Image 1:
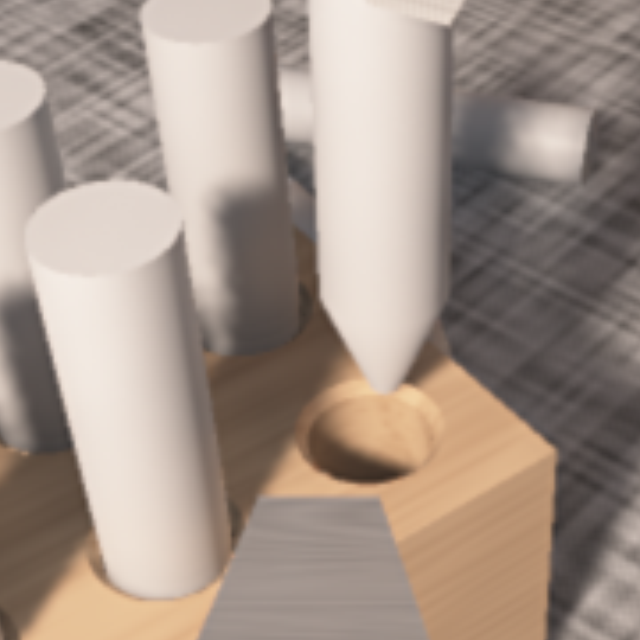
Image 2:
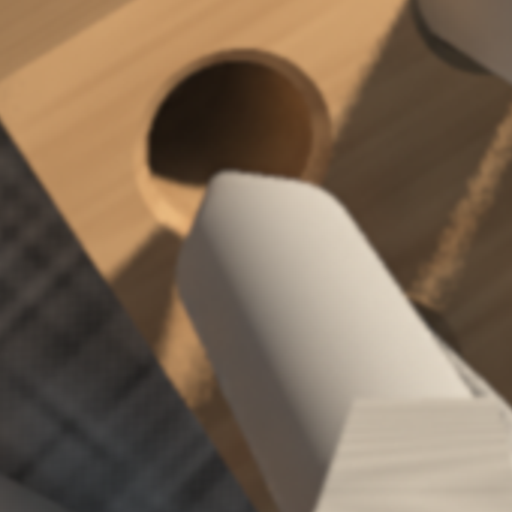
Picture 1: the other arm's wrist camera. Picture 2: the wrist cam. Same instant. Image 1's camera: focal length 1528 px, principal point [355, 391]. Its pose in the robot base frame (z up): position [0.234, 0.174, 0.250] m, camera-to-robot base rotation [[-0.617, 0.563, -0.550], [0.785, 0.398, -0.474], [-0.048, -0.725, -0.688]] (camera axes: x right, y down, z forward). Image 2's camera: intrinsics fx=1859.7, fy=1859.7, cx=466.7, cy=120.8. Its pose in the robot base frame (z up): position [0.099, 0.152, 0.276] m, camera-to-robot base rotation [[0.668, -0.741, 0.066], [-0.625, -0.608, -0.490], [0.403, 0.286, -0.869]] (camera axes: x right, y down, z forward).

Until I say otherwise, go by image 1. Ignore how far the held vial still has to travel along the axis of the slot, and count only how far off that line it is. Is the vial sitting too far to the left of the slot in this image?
No
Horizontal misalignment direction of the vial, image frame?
right
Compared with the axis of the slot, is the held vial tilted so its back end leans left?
No
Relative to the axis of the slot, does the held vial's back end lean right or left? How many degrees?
2° right
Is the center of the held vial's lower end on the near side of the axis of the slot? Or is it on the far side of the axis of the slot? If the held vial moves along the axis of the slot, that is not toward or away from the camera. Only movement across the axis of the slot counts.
Far side
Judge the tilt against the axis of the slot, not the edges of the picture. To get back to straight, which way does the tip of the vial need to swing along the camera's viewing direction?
Away from the camera
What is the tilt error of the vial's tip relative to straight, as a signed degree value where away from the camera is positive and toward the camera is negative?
-7°
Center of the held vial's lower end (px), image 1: [385, 384]
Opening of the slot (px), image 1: [369, 430]
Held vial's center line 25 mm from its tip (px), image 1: [384, 258]
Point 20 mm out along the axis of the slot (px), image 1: [364, 342]
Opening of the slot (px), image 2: [235, 148]
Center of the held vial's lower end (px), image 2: [226, 192]
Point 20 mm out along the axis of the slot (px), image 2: [286, 200]
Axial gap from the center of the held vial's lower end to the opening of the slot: 7.4 mm
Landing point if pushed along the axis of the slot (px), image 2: [208, 173]
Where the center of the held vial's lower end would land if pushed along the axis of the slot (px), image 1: [387, 415]
